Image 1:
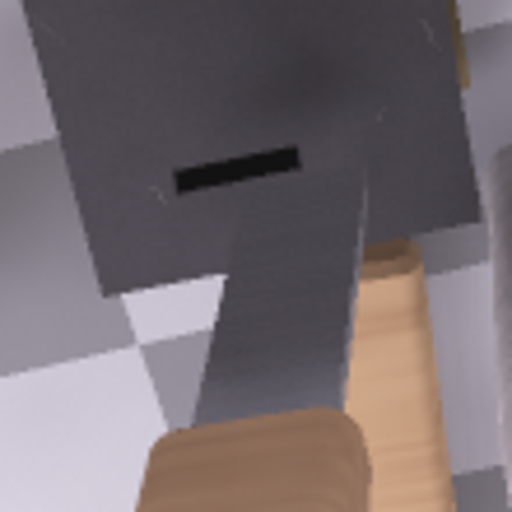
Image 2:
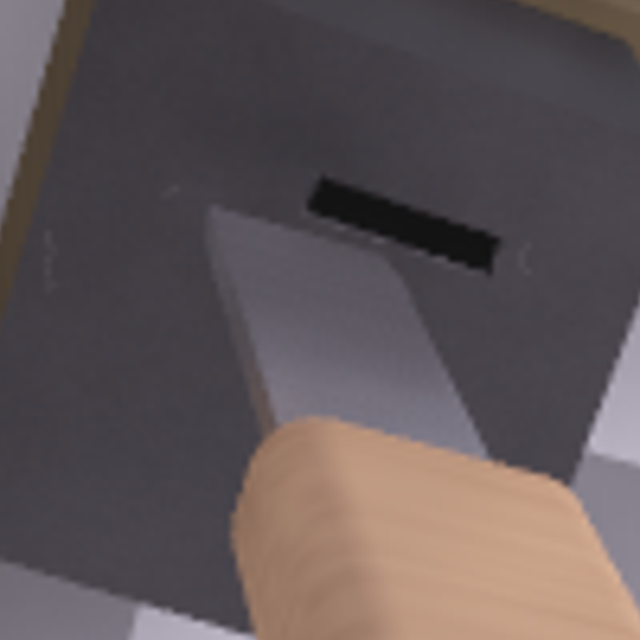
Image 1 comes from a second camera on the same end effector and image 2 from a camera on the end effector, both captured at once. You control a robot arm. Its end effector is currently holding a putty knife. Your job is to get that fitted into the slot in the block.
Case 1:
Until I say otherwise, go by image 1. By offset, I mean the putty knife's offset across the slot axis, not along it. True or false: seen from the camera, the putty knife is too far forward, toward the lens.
True

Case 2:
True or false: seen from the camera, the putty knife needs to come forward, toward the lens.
False

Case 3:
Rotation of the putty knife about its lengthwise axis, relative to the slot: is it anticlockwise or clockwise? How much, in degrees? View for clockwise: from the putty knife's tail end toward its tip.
1° anticlockwise

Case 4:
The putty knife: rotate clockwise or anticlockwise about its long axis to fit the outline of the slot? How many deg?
1° clockwise

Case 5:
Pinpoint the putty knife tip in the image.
(309, 177)

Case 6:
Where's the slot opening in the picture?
(236, 171)

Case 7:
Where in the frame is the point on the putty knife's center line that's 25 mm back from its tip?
(293, 266)

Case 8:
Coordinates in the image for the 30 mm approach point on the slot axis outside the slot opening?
(236, 269)

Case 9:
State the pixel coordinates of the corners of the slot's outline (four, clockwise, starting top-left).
(172, 173), (296, 147), (300, 169), (178, 194)

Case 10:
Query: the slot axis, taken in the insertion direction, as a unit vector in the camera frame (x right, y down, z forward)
[0.05, -0.52, 0.85]

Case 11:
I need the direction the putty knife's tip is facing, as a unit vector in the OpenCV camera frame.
[0.15, -0.54, 0.83]

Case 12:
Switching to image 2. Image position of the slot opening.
(404, 227)

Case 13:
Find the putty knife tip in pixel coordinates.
(293, 236)

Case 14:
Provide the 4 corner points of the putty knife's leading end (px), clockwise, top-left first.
(208, 204), (380, 254), (376, 266), (204, 217)

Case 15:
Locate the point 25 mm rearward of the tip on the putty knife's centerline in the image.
(328, 324)

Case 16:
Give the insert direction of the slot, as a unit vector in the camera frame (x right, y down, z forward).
[-0.10, -0.43, 0.90]

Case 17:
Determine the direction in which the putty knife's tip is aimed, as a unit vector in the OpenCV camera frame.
[-0.19, -0.45, 0.87]

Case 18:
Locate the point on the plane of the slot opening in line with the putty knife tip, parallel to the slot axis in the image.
(292, 207)

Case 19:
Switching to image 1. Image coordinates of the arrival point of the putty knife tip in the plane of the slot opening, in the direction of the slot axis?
(306, 145)
